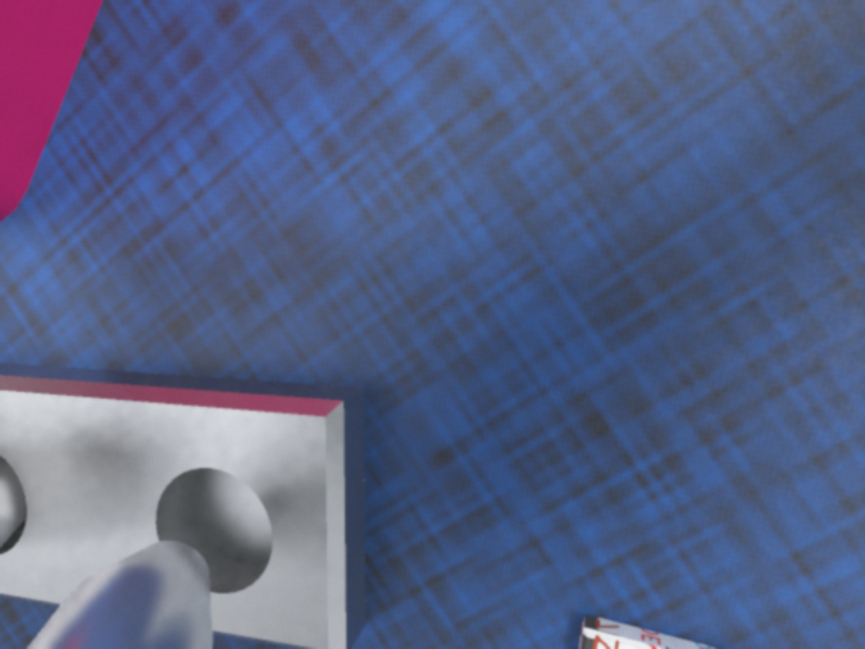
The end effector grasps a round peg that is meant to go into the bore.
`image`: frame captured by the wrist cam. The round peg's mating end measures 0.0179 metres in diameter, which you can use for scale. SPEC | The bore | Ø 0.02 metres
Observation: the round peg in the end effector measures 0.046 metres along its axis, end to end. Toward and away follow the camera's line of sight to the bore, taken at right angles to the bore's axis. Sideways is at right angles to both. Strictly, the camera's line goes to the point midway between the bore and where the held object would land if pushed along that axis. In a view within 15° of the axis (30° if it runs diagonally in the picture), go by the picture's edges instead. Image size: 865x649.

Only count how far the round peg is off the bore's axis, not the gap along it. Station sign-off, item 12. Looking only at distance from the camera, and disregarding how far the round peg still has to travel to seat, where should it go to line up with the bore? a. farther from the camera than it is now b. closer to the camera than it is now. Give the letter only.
a
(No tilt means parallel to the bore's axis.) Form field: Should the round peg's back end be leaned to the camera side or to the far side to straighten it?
The back end should be leaned 3.8° to the far side.
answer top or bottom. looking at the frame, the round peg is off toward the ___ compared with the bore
bottom
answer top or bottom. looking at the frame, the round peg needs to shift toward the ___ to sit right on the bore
top
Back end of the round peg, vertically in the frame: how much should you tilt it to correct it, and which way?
16.4°, up
